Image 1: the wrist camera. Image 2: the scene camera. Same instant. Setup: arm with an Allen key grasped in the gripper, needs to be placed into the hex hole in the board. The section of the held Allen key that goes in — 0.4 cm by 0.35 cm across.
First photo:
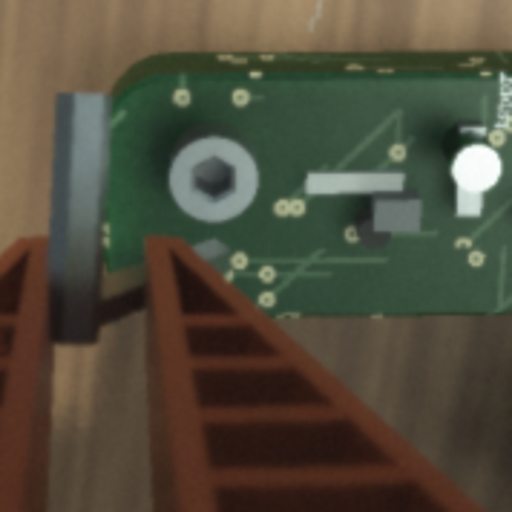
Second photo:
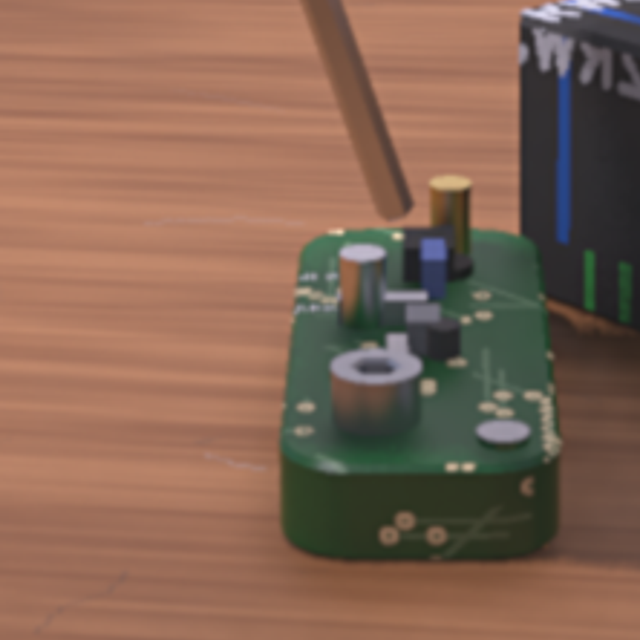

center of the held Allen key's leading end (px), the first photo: (214, 259)
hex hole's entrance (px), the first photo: (213, 179)
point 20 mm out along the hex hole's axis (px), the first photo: (215, 249)
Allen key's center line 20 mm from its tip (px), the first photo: (161, 279)
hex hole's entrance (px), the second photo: (376, 365)
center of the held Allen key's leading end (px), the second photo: (396, 211)
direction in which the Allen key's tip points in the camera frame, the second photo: [0.30, 0.84, 0.45]
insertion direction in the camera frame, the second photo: [0.01, 0.97, 0.25]
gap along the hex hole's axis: 16.9 mm
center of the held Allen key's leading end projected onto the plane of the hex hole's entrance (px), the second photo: (397, 366)
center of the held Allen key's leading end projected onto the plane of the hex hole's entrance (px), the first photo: (213, 199)
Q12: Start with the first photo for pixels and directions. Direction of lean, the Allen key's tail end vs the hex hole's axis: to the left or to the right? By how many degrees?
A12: 13 degrees left
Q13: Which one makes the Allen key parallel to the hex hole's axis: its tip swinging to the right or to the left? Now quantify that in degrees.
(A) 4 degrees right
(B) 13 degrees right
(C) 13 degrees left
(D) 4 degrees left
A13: C
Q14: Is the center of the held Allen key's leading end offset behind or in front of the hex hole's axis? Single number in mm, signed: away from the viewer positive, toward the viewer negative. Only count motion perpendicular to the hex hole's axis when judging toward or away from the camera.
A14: 2.3
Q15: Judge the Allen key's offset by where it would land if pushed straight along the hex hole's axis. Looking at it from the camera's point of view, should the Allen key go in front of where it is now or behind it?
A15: front
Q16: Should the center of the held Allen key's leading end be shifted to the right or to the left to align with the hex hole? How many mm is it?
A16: 0.1 mm right
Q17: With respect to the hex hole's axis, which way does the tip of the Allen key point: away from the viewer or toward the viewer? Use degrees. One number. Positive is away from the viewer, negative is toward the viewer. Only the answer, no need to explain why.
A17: 17
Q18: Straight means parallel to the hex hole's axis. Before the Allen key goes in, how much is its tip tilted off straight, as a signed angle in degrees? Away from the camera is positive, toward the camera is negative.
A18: +17°
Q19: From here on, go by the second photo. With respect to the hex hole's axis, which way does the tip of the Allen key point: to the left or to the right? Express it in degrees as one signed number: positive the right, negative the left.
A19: 17
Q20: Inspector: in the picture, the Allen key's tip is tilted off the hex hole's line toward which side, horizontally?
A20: Right
